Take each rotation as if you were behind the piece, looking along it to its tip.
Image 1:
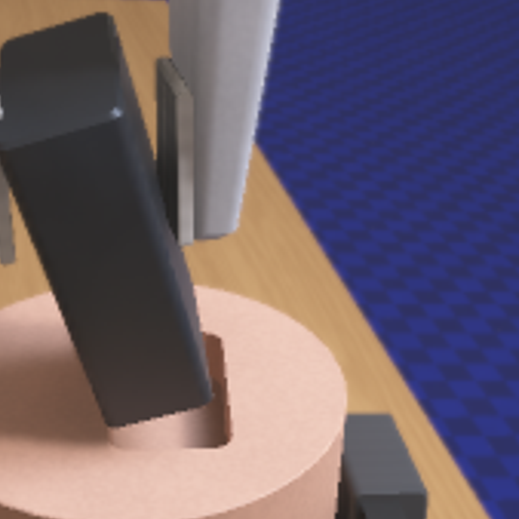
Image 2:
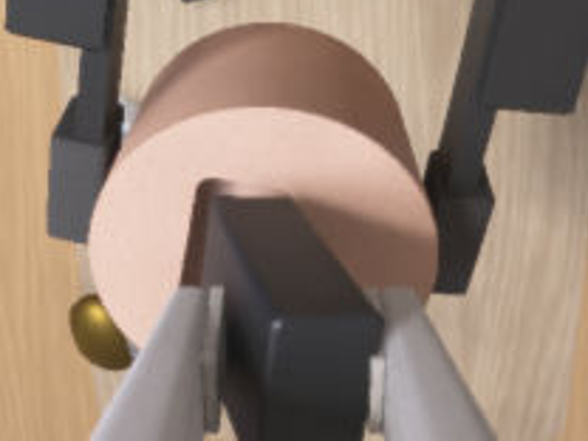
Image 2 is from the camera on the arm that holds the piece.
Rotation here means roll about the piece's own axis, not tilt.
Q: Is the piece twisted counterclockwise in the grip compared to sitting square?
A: No
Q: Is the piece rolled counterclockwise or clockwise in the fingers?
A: Clockwise
